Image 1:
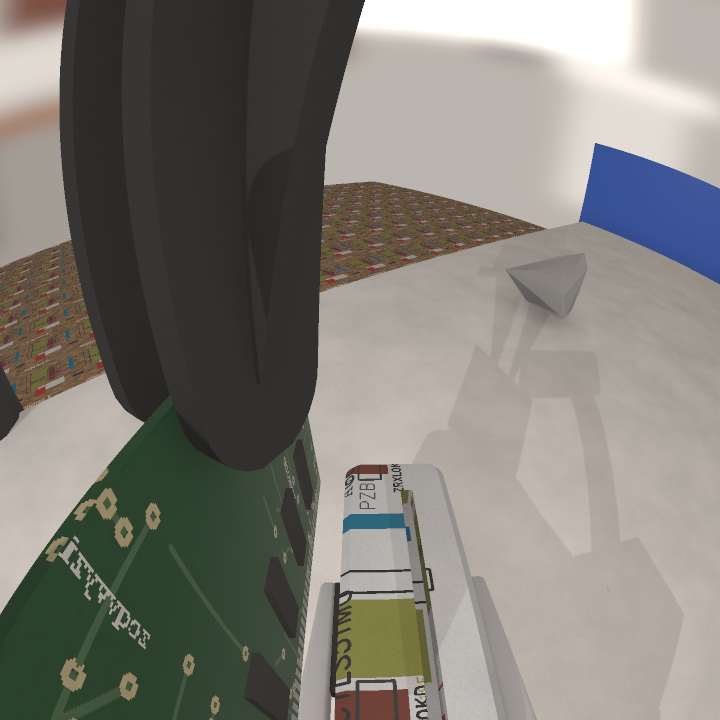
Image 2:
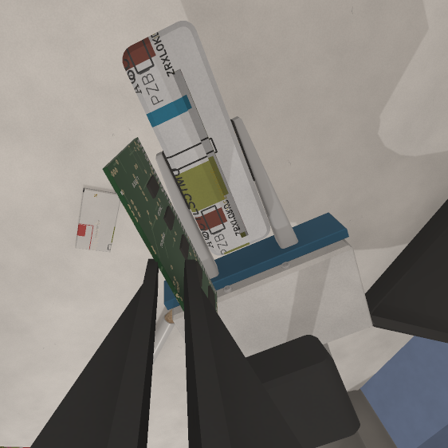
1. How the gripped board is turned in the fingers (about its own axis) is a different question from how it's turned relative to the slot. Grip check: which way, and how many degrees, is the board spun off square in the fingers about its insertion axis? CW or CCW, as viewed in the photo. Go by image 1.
CCW 28°

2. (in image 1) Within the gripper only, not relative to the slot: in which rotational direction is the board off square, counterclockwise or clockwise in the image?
Counterclockwise

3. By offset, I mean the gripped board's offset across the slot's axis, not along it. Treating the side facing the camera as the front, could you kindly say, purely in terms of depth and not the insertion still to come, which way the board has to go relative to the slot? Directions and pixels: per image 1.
Toward the back

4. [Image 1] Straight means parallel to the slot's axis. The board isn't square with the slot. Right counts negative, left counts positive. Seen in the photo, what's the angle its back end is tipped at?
5°

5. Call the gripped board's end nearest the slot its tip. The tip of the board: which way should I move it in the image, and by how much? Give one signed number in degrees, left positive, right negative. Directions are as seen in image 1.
5°

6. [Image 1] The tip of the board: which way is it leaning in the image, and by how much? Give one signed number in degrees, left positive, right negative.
-5°

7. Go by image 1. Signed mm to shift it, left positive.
-24.0 mm

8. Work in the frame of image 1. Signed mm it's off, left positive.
24.0 mm
